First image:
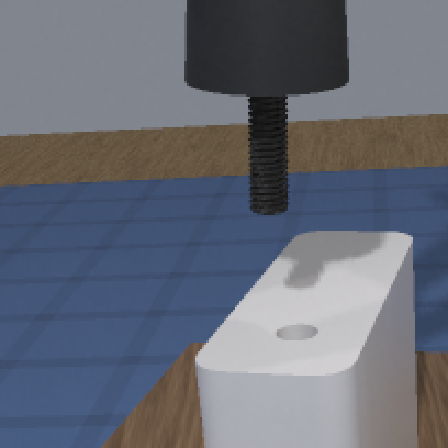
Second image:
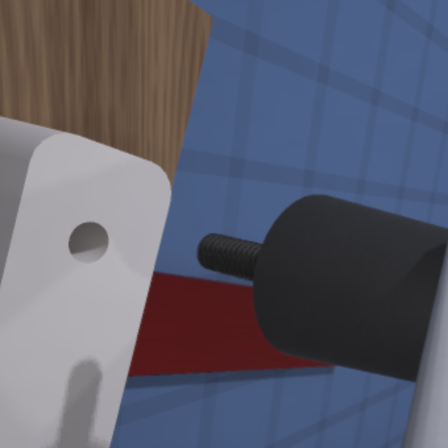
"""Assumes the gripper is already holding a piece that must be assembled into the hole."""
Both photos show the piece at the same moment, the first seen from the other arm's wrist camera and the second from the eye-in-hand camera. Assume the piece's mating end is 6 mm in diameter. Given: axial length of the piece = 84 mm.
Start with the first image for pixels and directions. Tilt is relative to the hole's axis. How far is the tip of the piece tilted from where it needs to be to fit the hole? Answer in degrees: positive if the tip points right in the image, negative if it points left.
-3°

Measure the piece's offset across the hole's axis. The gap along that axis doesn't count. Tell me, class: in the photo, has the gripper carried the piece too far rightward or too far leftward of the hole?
It has carried it too far leftward.

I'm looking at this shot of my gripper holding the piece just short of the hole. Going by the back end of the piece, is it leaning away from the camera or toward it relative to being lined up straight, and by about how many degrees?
Toward the camera, 3°

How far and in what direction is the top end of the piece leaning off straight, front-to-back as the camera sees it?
3° toward the camera

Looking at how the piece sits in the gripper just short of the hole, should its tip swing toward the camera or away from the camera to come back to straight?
Its tip should swing 3° toward the camera.

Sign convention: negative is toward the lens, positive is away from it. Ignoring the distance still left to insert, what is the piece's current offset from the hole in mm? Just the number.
-3

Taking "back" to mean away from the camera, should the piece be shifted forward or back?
back
